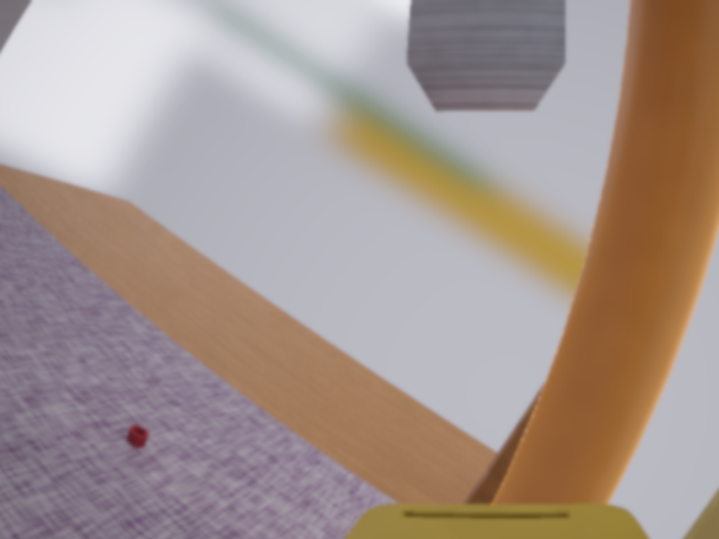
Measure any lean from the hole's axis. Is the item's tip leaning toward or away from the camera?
It's leaning away from the camera.
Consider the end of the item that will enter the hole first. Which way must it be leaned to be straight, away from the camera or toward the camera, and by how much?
Toward the camera, 9.0°
